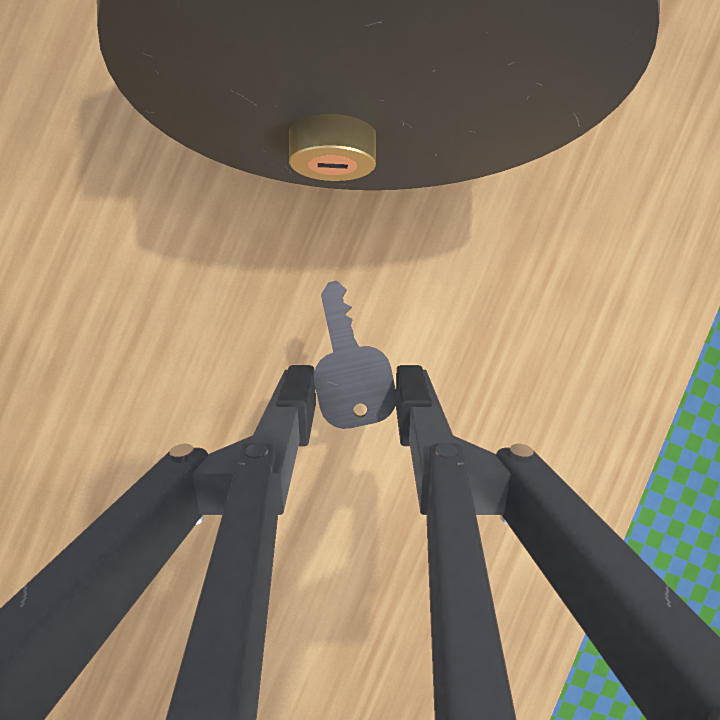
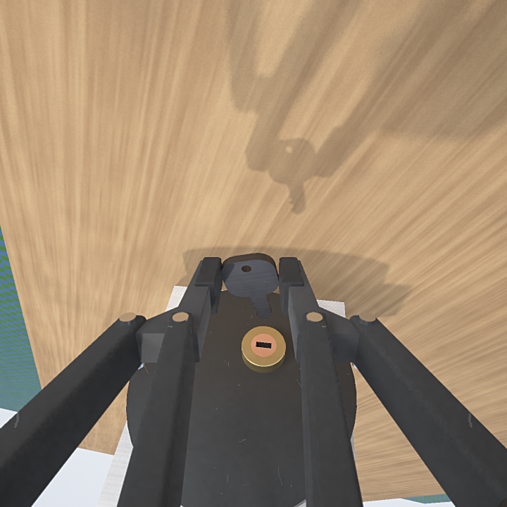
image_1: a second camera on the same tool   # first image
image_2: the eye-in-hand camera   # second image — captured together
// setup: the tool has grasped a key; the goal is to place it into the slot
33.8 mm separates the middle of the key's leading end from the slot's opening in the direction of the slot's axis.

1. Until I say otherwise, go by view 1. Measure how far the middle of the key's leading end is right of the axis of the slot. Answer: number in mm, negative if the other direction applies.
0.1
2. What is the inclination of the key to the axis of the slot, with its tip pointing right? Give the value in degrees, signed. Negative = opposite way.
-12
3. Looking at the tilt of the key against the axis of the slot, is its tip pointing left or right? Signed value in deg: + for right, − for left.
-12
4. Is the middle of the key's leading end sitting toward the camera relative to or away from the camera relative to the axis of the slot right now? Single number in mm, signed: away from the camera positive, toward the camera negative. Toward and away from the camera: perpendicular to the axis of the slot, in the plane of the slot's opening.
-2.8
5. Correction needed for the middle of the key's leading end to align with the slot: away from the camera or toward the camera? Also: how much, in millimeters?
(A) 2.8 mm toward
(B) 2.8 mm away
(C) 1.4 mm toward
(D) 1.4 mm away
B
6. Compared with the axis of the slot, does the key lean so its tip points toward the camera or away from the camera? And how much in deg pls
0°
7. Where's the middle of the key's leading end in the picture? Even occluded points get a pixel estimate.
[332, 281]
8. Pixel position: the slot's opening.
[332, 165]
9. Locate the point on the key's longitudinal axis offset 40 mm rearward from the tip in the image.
[362, 417]
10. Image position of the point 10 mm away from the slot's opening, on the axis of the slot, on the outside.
[332, 200]
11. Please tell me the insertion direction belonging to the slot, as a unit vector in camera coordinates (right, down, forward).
[0.00, -1.00, -0.04]
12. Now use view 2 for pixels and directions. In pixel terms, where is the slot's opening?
[263, 345]
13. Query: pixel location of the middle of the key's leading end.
[264, 316]
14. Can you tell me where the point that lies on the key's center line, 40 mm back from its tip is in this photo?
[245, 261]
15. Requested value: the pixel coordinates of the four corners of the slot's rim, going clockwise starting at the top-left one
[256, 341], [271, 343], [271, 348], [255, 346]
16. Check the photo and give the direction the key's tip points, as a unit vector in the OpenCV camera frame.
[0.21, 0.66, 0.72]
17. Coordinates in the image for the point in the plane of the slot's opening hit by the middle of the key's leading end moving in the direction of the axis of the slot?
[263, 349]
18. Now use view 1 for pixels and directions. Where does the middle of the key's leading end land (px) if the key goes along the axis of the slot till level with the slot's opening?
[332, 161]
